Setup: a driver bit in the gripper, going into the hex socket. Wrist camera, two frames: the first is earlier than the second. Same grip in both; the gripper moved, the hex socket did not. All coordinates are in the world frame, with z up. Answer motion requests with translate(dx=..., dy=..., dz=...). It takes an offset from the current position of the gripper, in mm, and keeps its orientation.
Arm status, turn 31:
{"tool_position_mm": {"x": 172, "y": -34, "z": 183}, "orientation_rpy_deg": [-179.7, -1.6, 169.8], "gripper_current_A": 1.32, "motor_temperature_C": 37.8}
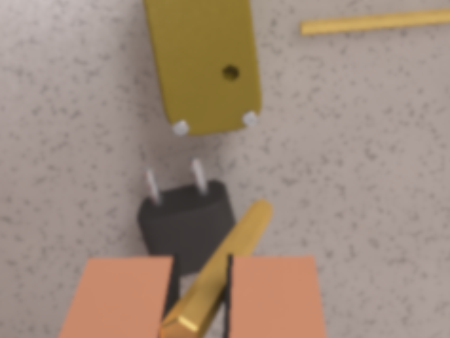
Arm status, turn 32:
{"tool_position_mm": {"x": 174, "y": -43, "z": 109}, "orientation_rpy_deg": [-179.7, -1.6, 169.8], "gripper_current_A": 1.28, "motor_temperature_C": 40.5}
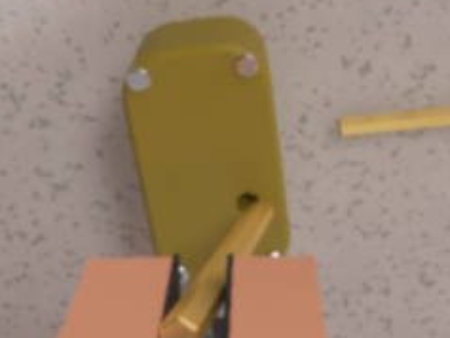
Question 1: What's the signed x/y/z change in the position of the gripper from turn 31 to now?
{"x": 2, "y": -9, "z": -74}
